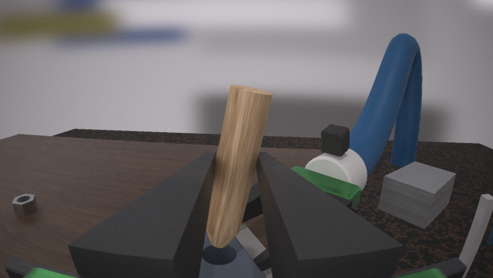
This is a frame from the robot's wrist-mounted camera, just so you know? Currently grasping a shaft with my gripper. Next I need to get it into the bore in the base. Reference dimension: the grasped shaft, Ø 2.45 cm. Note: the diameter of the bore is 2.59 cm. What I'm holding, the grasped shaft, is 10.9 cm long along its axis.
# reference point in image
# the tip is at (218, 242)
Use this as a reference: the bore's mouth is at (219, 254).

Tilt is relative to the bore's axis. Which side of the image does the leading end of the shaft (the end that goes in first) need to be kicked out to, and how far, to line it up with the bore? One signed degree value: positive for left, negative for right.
-11°

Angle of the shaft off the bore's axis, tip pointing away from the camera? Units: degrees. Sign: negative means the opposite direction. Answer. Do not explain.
5
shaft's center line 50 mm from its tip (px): (231, 182)
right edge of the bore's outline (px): (236, 253)
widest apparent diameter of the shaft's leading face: 17 px
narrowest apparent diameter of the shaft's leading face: 11 px
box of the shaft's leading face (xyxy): [210, 236, 227, 248]
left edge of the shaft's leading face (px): (210, 241)
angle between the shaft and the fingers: 86°
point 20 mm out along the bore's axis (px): (218, 231)
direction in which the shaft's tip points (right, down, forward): [-0.19, 0.94, 0.27]
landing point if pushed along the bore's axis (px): (219, 253)
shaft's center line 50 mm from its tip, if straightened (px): (217, 178)
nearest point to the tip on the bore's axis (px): (218, 242)
